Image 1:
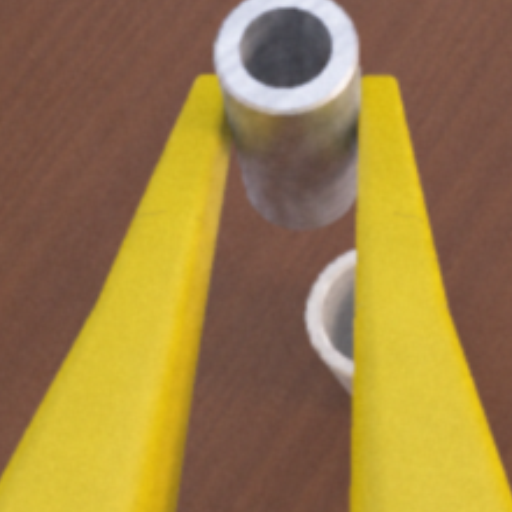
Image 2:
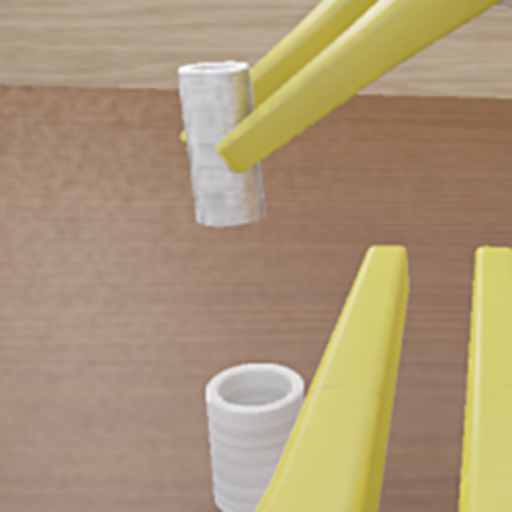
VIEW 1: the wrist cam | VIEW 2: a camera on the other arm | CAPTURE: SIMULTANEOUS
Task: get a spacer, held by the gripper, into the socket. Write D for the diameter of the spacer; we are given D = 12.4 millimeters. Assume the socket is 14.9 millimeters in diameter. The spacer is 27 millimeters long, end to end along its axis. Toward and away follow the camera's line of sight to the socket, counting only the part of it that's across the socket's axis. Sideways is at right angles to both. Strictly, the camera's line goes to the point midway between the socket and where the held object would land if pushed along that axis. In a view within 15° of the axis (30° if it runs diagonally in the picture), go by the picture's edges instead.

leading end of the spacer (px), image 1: (302, 175)
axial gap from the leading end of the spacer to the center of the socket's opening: 38.1 mm
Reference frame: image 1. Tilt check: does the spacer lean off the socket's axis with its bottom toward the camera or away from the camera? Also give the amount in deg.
away, 4°
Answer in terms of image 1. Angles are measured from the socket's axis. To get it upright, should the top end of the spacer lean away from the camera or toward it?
away
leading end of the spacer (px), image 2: (231, 217)
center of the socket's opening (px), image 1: (374, 311)
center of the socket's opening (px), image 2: (255, 386)
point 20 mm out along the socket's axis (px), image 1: (349, 262)
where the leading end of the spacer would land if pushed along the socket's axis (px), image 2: (243, 395)
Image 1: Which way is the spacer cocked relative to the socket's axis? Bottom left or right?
left
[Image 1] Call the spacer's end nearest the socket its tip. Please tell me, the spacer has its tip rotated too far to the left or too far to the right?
Too far to the left.
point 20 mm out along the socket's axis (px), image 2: (250, 296)
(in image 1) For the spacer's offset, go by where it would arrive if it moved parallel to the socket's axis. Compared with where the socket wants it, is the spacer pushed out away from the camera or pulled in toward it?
Pushed out
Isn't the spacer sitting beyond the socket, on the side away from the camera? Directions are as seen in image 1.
Yes
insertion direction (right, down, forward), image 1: [0.14, 0.44, 0.89]
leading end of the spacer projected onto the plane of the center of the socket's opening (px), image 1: (359, 286)
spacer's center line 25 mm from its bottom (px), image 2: (215, 81)
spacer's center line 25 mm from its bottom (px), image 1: (287, 61)
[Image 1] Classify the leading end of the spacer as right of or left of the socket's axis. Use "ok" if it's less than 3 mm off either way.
ok
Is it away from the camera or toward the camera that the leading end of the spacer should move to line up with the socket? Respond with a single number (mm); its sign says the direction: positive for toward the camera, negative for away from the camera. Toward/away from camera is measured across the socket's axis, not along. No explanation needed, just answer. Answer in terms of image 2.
-3.3
